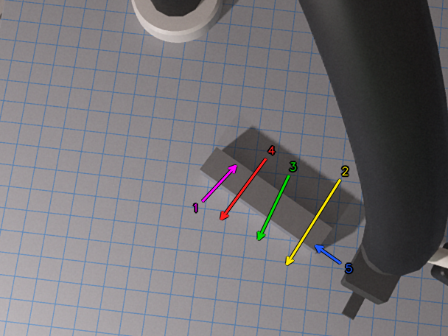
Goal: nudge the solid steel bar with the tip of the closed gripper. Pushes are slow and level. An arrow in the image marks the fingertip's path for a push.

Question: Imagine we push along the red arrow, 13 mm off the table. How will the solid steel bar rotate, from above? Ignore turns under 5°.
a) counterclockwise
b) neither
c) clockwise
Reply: a
